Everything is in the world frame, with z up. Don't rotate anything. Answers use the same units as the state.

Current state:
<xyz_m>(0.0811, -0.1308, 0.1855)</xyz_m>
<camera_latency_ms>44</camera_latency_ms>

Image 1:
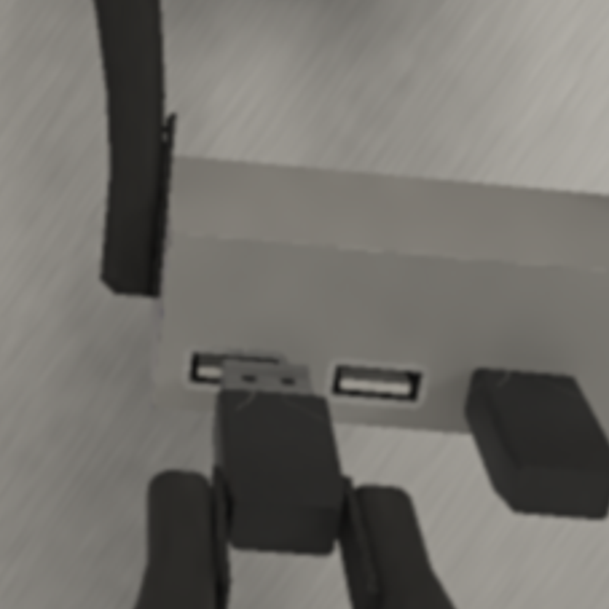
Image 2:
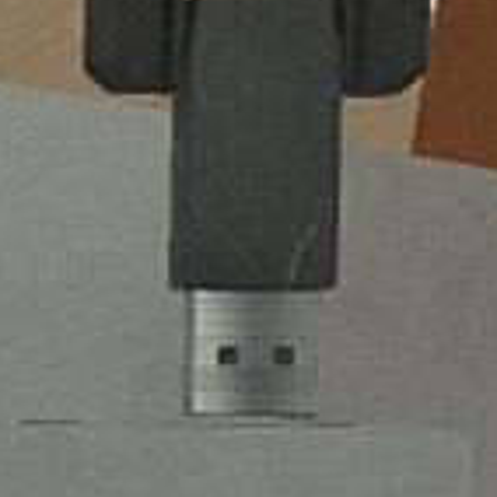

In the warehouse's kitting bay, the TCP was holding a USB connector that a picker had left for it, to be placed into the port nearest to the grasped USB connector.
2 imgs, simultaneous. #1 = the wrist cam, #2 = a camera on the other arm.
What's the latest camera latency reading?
44 ms
